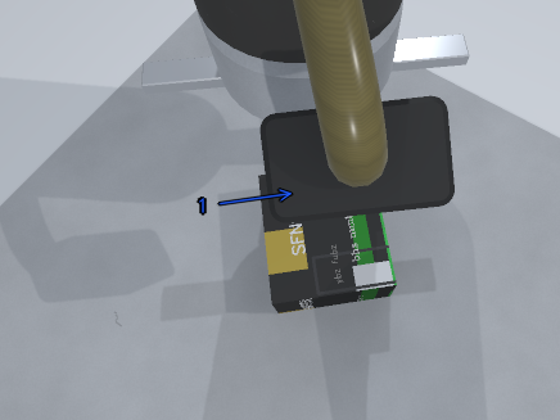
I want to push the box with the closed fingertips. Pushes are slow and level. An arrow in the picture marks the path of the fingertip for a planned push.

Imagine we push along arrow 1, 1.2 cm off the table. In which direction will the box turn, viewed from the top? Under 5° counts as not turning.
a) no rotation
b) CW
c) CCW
b
